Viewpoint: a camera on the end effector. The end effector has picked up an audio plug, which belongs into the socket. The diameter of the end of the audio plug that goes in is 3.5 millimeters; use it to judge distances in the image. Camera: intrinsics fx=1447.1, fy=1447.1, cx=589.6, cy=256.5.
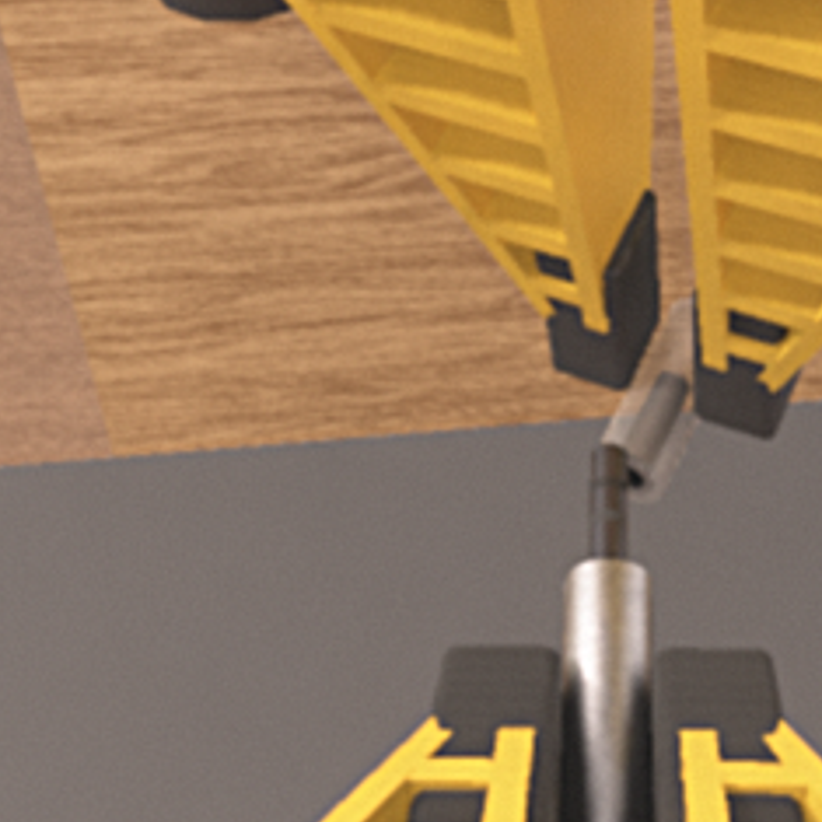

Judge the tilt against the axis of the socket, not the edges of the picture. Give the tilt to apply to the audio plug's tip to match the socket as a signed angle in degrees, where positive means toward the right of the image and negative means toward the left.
+21.6°

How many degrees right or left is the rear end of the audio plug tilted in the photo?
21.6° right.

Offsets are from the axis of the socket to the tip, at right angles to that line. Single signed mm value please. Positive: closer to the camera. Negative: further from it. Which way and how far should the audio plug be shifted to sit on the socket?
-20
